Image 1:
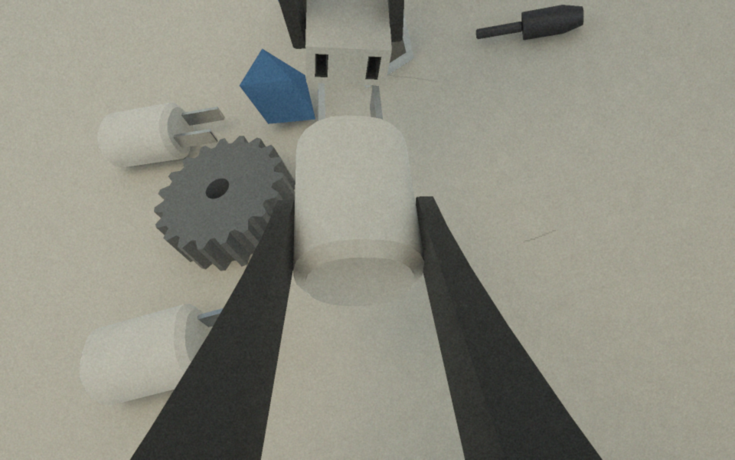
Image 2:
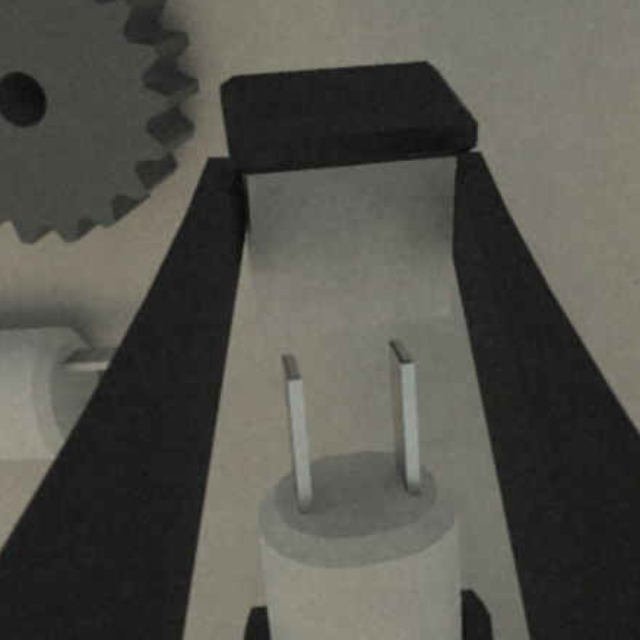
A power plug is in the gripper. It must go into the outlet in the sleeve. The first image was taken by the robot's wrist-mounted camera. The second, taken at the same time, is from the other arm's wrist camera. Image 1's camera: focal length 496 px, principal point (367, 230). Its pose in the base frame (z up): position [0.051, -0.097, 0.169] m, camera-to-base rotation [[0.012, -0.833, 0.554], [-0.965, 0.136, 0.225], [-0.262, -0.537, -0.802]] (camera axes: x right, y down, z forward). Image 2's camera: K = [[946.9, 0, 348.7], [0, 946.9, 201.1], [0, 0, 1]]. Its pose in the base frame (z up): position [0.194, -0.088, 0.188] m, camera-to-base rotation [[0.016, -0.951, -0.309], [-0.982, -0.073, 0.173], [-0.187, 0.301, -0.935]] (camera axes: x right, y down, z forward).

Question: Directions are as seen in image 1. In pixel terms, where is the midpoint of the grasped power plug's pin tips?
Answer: (347, 94)
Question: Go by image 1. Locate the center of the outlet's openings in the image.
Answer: (347, 67)
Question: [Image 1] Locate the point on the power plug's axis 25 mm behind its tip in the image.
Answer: (352, 172)
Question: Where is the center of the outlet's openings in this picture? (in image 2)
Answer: (345, 295)
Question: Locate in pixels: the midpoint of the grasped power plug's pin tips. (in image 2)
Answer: (346, 356)
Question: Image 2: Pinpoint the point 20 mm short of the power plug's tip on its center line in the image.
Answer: (357, 509)
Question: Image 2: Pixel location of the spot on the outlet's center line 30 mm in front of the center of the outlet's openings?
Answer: (350, 497)
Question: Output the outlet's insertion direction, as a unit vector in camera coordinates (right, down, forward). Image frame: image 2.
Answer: [-0.02, -0.89, -0.46]
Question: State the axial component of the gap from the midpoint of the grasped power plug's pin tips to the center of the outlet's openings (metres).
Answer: 0.0083 m
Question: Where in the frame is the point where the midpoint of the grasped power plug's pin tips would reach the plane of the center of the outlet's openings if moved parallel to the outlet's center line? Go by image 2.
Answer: (345, 295)
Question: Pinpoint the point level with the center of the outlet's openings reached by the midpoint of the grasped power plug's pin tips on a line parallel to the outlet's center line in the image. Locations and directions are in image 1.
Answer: (347, 67)
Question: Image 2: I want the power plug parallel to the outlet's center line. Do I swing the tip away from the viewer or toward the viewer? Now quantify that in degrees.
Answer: toward, 11.3°
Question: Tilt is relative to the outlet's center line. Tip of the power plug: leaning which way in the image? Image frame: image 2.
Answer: Left
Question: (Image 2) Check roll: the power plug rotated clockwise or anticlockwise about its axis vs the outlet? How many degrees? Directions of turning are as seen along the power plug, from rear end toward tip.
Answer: clockwise, 1.0°
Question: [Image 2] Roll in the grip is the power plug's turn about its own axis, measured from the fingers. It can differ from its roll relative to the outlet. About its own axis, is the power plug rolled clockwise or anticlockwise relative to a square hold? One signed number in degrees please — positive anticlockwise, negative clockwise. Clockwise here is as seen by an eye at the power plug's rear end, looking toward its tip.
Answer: -6.1
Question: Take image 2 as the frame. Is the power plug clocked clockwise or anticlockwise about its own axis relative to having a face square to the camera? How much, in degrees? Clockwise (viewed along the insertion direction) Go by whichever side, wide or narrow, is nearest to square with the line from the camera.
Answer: clockwise, 8.7°
